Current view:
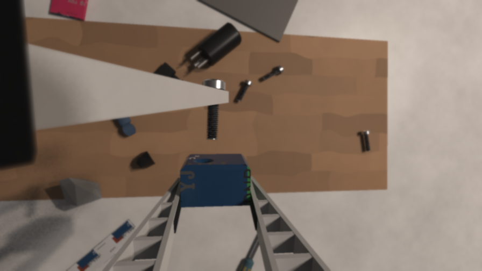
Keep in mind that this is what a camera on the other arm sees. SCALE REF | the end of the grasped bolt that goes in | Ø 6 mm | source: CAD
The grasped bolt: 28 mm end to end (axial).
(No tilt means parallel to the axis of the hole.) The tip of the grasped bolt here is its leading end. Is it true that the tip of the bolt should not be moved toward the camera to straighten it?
Yes
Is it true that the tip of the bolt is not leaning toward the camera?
No
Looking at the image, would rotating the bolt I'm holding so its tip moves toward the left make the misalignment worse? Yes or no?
Yes
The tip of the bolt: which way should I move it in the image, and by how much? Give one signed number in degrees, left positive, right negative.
-3°
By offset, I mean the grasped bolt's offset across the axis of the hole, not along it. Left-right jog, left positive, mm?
4.0 mm
